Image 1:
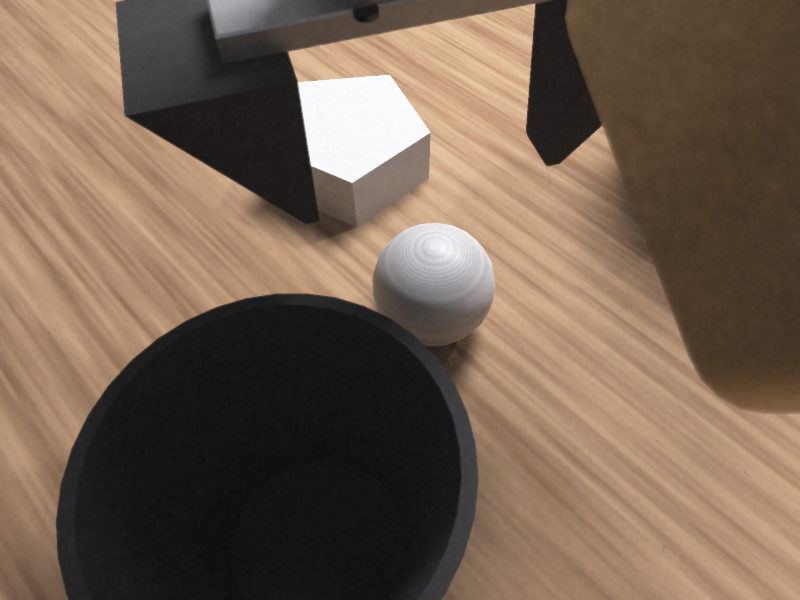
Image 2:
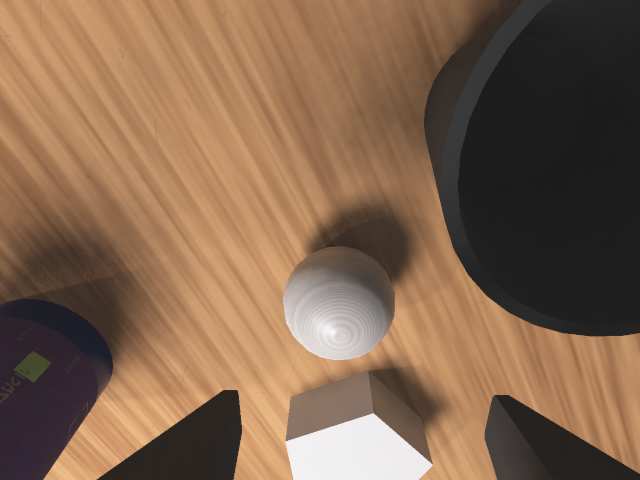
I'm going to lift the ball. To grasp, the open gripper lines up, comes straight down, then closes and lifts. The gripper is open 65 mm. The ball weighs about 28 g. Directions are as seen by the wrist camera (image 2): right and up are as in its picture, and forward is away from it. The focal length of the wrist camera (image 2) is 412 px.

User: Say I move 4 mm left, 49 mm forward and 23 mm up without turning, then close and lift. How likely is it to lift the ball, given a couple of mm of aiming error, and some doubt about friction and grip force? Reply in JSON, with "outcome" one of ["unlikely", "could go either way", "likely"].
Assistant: {"outcome": "could go either way"}

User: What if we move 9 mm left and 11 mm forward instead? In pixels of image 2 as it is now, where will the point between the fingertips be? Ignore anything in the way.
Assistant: (327, 396)

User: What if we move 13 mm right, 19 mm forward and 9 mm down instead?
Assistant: (400, 416)

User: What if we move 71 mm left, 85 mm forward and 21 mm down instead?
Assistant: (192, 381)

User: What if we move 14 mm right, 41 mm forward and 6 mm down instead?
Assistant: (391, 381)

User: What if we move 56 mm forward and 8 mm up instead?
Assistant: (348, 333)

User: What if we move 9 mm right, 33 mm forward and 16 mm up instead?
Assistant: (380, 326)

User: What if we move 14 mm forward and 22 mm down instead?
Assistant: (358, 467)
